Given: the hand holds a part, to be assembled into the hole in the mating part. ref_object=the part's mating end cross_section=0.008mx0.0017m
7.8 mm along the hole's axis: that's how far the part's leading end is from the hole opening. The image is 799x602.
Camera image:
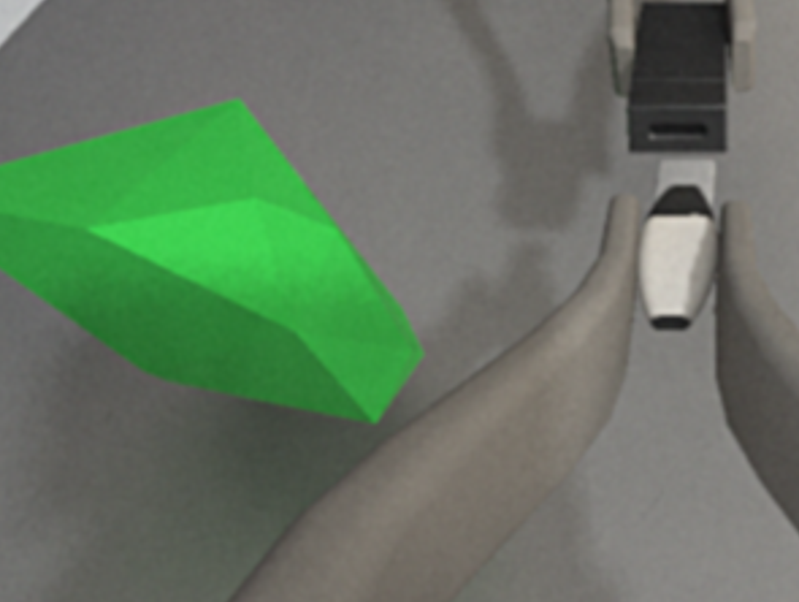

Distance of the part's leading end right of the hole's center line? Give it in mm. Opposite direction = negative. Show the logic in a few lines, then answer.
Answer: Tip at (686, 164), hole at (677, 131)
Gap along the axis ≈ 7.8 mm
Pushed straight in, it lands at (688, 133)
Its miss has a component of 10.9 px right
Scale that way ≈ 6.78 px/mm
Offset = 10.9 / 6.78 = 1.6 mm
Final answer: 1.6

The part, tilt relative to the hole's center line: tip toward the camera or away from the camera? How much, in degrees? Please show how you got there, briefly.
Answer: If it were straight, the part would be seen about 36° from end-on
It's seen about 39° from end-on
Its rear end leans 39 - 36 = 3° away from the camera, so its tip points toward the camera
Final answer: toward, 3°

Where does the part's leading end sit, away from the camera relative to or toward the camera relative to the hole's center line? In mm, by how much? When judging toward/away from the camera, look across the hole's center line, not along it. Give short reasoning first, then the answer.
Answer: Tip at (686, 164), hole at (677, 131)
Gap along the axis ≈ 7.8 mm
Pushed straight in, it lands at (688, 133)
Its miss has a component of 1.8 px away from the camera
Scale that way ≈ 5.63 px/mm
Offset = 1.8 / 5.63 = 0.3 mm
Final answer: away, 0.3 mm

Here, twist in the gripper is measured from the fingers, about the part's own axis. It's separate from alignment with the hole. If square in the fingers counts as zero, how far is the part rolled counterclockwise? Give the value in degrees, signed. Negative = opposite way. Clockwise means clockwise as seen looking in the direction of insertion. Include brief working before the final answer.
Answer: Across its tip, its midline runs from (659, 165) to (713, 164)
Square in the fingers, that would run from (659, 162) to (713, 166)
So it's rolled about 7° counterclockwise
Final answer: 7
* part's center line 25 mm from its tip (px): (673, 293)
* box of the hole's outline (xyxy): [649, 125, 705, 136]
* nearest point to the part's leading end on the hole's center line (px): (675, 162)
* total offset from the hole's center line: 1.6 mm
